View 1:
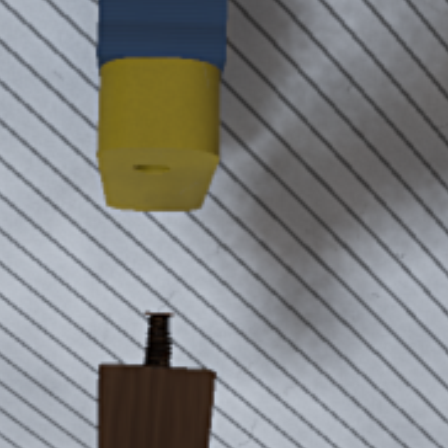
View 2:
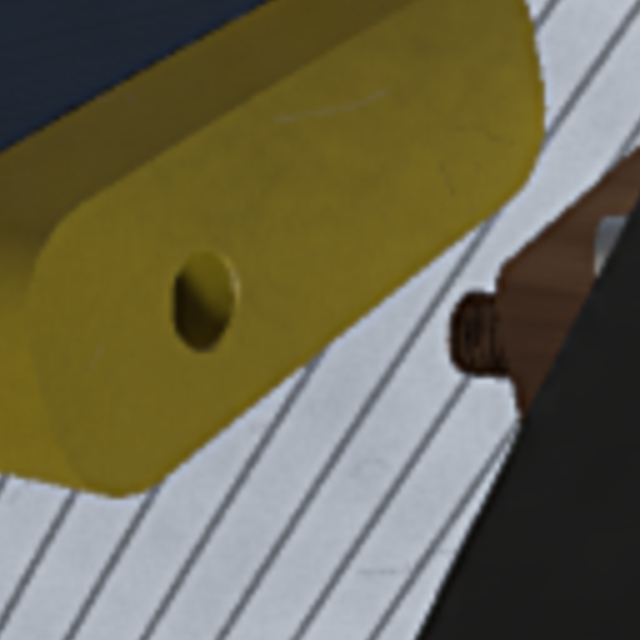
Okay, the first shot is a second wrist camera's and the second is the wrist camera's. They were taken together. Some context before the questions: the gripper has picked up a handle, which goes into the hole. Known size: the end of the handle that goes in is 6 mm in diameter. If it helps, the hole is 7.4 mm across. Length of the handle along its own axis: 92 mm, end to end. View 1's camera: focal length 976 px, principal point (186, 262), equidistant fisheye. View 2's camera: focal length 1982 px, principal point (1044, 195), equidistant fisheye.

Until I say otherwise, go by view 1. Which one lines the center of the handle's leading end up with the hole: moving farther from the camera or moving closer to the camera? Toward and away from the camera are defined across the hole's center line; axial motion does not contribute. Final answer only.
farther
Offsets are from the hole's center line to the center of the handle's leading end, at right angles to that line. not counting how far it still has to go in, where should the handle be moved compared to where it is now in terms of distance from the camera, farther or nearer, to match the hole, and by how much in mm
farther, 3.7 mm
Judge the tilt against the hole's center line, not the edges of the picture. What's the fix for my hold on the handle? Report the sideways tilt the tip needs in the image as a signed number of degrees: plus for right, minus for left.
-2°
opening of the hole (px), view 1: (151, 169)
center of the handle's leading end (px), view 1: (159, 312)
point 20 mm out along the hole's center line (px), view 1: (149, 270)
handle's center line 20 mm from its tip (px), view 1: (153, 418)
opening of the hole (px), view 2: (206, 301)
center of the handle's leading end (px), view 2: (467, 332)
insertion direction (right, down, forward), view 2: [-0.95, -0.06, 0.32]
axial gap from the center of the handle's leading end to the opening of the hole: 28.4 mm
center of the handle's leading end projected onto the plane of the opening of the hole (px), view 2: (169, 296)
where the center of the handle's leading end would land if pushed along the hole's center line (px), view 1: (163, 165)
